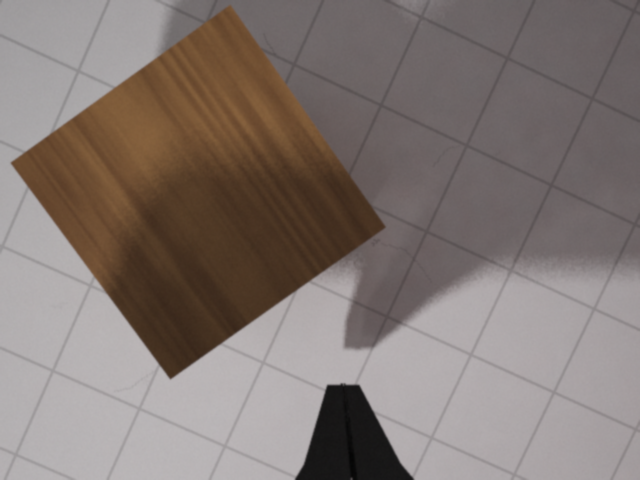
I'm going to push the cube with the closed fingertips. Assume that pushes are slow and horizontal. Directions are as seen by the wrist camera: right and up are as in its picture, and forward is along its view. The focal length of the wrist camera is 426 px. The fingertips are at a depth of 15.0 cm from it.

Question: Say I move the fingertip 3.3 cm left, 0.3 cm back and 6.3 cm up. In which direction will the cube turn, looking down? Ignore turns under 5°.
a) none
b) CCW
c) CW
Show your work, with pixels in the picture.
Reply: The push goes from (342, 393) to (246, 215).
In the picture, it goes mostly up.
The center of mass is at (227, 201). Projected to the push's height, it's at (235, 203).
The push's line passes through the center of mass.
Pushing up, through the center of mass, slides it with almost no turn.
Answer: a

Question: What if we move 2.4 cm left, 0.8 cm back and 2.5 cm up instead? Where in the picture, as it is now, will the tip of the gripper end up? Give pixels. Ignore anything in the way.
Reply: (272, 327)

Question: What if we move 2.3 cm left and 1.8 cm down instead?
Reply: (276, 445)
